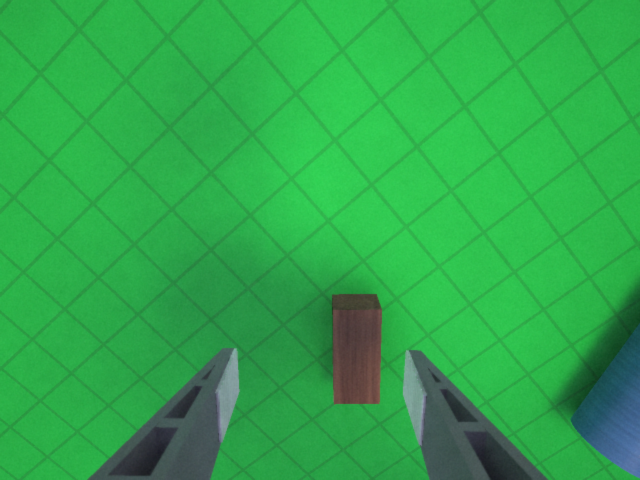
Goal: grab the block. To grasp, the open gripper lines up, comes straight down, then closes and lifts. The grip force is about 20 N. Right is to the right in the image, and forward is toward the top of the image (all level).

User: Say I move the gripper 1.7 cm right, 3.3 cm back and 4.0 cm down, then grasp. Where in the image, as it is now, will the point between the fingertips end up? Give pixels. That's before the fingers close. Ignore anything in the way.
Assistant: (357, 382)

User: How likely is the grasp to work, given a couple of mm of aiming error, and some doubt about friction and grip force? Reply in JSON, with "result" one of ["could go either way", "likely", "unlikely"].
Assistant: {"result": "likely"}

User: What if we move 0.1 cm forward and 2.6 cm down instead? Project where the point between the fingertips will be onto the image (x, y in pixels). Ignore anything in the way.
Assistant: (321, 332)

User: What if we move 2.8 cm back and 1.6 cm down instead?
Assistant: (321, 407)

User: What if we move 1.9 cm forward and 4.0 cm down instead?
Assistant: (321, 280)

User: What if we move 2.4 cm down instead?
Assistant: (321, 337)

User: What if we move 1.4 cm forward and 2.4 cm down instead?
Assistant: (321, 304)

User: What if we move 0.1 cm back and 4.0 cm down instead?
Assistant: (321, 321)
